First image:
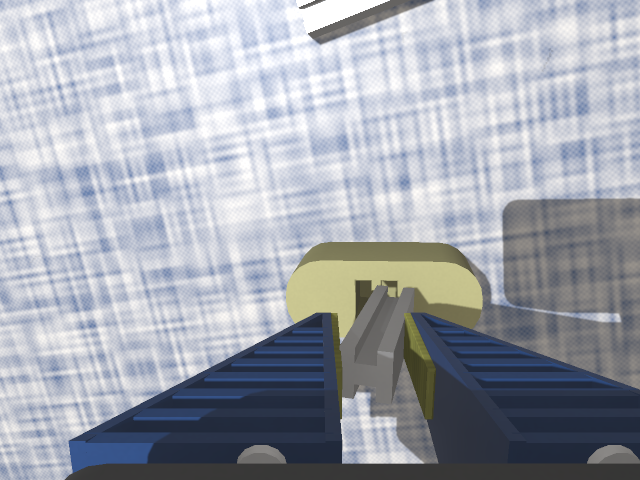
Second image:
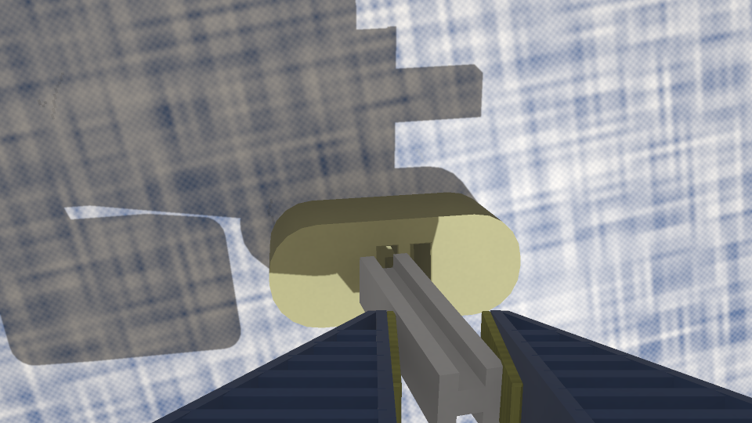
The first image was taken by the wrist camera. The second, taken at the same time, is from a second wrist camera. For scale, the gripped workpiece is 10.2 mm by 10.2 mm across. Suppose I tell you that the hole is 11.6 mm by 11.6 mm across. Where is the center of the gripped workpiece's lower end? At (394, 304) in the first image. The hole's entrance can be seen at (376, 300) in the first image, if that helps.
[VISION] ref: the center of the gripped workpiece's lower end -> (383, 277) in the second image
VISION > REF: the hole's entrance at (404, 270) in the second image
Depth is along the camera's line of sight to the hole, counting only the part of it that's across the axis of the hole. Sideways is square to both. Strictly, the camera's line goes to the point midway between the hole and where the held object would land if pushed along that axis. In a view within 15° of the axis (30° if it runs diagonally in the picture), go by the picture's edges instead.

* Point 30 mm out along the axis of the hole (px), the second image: (438, 329)
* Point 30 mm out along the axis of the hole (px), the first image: (371, 348)
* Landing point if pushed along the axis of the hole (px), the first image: (394, 300)
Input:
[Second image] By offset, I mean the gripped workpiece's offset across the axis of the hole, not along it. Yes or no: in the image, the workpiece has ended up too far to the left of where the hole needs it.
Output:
Yes
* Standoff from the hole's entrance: 3 mm
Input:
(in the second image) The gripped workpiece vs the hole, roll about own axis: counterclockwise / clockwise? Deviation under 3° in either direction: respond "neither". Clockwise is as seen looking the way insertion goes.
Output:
neither
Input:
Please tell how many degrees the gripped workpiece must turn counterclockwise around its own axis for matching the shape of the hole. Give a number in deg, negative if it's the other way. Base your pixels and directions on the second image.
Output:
+2
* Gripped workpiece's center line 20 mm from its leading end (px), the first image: (384, 329)
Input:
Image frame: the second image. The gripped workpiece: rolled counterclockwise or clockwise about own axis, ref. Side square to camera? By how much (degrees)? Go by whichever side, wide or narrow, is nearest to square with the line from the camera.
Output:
Clockwise, 33°
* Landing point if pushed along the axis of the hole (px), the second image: (380, 272)
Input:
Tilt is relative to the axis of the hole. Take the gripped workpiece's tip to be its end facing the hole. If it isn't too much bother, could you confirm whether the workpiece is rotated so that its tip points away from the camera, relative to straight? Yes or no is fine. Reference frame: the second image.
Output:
No
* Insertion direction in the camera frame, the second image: [-0.14, -0.24, 0.96]
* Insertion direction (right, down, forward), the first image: [0.14, -0.23, 0.96]
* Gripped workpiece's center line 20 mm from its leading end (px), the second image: (414, 321)
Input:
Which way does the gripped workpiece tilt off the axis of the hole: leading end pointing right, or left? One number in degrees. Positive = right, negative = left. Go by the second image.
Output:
-5
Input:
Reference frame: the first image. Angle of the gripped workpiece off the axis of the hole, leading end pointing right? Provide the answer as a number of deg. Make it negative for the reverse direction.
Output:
+7
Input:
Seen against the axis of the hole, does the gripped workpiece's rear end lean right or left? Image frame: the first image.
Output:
Left
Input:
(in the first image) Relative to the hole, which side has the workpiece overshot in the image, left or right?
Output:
Right
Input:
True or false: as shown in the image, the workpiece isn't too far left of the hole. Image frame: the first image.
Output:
True
